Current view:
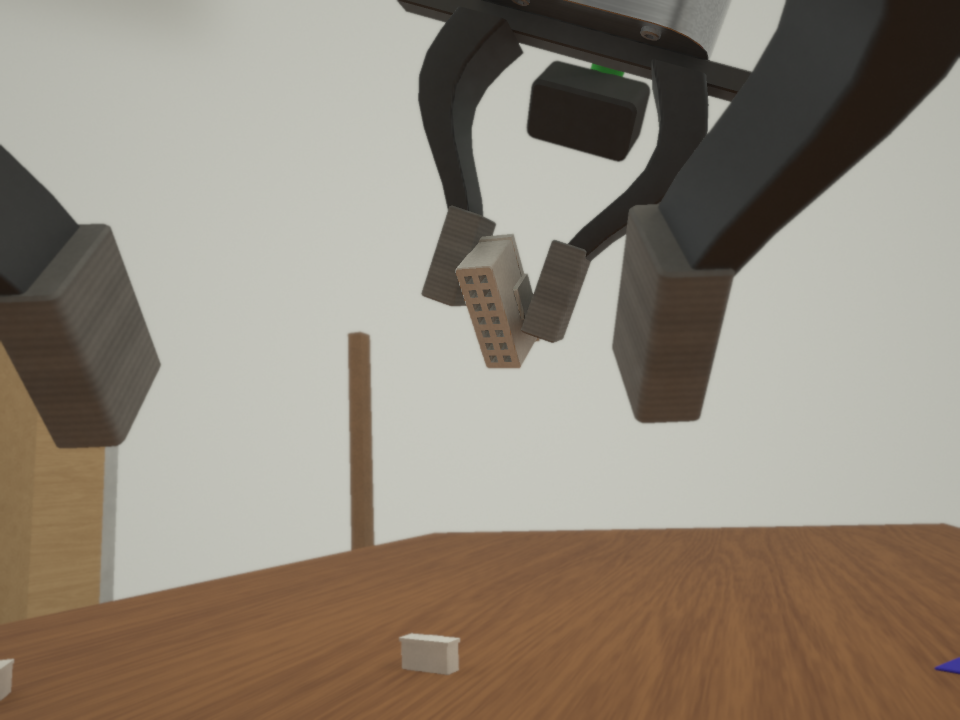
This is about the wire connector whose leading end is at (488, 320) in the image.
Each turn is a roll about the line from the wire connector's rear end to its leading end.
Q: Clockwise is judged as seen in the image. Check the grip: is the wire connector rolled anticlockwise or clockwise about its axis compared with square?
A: Anticlockwise

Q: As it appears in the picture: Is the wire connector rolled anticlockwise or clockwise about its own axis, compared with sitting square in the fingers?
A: Anticlockwise

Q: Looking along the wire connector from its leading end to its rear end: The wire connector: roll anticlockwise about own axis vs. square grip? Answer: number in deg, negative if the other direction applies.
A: 25
